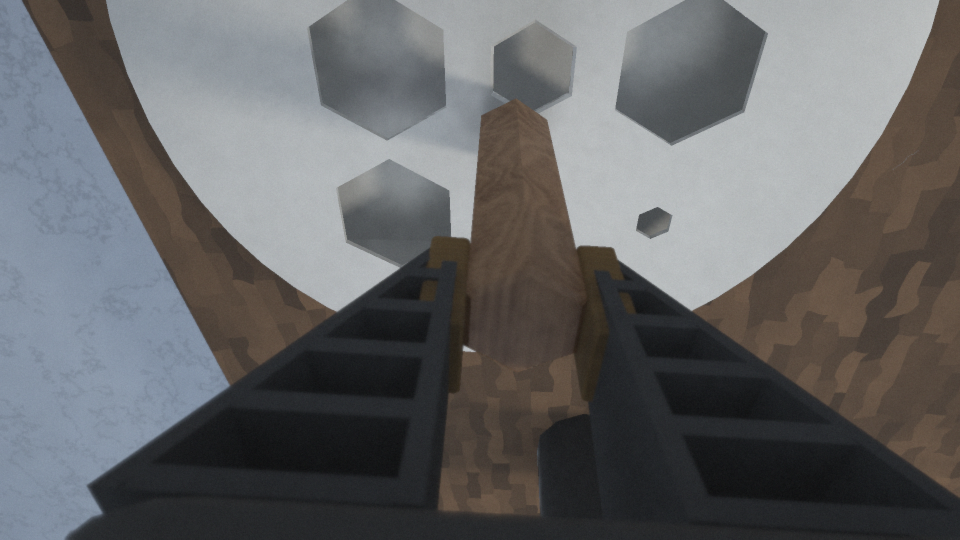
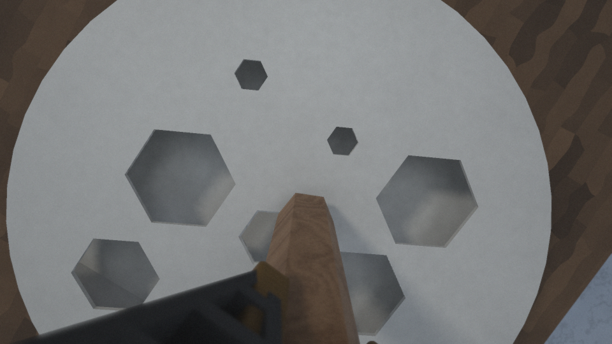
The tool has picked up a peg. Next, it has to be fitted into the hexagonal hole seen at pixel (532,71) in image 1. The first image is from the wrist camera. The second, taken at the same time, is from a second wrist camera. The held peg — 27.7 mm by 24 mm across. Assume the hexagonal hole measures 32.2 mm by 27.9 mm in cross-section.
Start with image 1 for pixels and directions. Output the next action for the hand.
Swing the peg's rear end 3° to the far side, pivoting on its leading end. Twist it 3° counterclockwise, as seen from its rear end. Shift the peg 9 mm right and 21 mm to the near side. Then slide it straight in.
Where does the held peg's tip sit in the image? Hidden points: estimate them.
[512, 134]
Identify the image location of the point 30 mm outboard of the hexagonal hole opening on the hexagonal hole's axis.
[535, 100]
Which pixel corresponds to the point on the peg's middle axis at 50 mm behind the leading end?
[515, 194]
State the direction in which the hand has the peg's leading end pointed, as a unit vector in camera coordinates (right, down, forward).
[0.03, -0.56, 0.83]
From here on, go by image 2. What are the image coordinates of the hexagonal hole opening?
[271, 239]
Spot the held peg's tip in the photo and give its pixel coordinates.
[305, 217]
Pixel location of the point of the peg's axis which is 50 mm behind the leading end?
[305, 263]
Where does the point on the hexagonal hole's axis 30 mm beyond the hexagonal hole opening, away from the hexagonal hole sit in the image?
[267, 264]
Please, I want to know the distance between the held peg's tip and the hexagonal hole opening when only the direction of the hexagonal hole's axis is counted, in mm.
6 mm
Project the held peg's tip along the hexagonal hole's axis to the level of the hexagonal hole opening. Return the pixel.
[305, 213]
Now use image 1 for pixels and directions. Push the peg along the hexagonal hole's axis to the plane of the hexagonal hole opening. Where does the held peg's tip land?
[512, 128]
